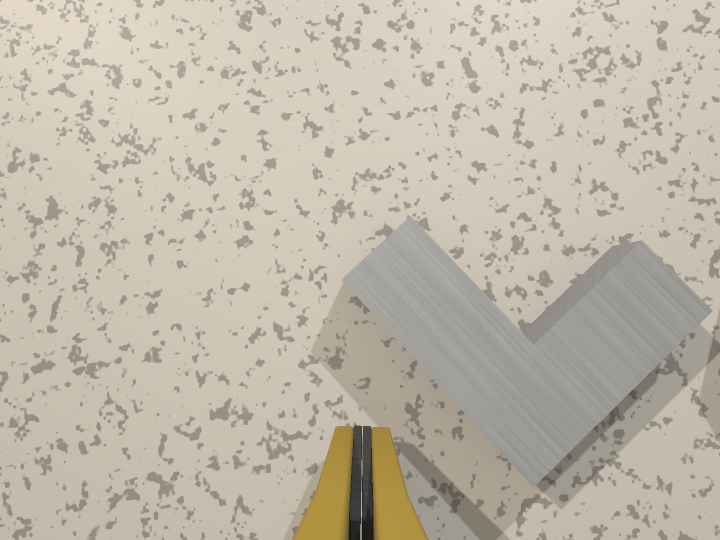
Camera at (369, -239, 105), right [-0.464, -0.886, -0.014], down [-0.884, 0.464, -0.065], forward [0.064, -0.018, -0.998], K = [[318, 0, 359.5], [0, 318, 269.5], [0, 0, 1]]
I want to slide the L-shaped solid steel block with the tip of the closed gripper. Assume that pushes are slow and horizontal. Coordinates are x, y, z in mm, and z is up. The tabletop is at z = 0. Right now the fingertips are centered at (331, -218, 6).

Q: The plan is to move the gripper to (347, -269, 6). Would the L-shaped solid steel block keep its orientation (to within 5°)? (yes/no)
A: no

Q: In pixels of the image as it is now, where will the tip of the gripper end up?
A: (484, 308)
